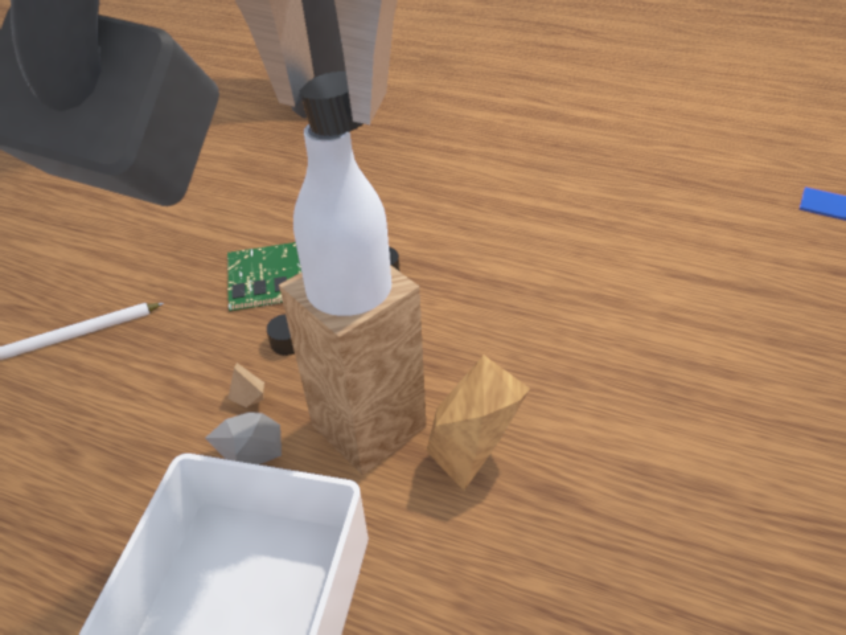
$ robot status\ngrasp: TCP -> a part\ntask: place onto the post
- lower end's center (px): (339, 121)
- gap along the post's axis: 2.9 mm
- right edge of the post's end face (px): (349, 126)
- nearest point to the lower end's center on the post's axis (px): (325, 122)
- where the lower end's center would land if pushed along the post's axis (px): (340, 128)
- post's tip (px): (326, 129)
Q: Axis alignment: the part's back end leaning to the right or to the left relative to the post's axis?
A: left
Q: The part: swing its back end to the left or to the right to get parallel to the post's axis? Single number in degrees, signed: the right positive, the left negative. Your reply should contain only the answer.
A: 7
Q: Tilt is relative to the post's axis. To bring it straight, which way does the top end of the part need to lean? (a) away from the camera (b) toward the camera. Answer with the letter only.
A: b
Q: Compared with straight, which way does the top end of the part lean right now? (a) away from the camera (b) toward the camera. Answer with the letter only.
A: a
